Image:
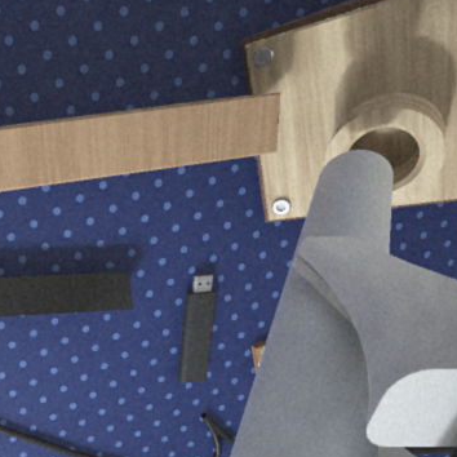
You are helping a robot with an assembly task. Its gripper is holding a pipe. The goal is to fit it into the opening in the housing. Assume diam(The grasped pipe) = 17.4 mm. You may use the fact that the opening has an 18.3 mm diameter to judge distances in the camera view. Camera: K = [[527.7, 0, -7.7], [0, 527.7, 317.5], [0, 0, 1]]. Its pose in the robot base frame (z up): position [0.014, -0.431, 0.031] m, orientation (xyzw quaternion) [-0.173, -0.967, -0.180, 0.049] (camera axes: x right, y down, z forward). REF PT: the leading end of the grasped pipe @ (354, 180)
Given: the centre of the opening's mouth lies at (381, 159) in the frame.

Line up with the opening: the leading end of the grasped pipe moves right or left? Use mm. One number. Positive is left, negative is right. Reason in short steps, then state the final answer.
Tip at (354, 180), opening at (381, 159)
Gap along the axis ≈ 22.7 mm
Pushed straight in, it lands at (361, 157)
Its miss has a component of 19.6 px left
Scale that way ≈ 3.92 px/mm
Offset = 19.6 / 3.92 = 5.0 mm
=> -5.0
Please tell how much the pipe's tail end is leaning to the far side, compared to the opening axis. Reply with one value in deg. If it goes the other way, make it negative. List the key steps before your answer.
Tip at (354, 180)
50 mm back along its center line: (338, 264)
If it were straight, that would be at (330, 252)
The difference has a component of 10.6 px to the far side
At about 4.33 px/mm, that's 10.6 / 4.33 = 2.4 mm
Its tail end leans asin(2.4 / 50) = 3° that way, so its tip points to the near side
=> 3
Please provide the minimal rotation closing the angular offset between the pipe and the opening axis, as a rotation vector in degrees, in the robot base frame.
[2, 1, -2]
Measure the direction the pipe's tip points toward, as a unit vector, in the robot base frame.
[-0.70, -0.06, -0.71]
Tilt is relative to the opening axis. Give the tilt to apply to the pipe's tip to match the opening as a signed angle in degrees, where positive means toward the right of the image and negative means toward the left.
+2°
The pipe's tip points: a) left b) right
a
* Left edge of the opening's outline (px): (345, 157)
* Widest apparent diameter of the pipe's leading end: 76 px
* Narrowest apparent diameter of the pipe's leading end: 59 px
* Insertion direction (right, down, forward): [0.56, -0.48, 0.67]
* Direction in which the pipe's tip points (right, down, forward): [0.52, -0.53, 0.66]
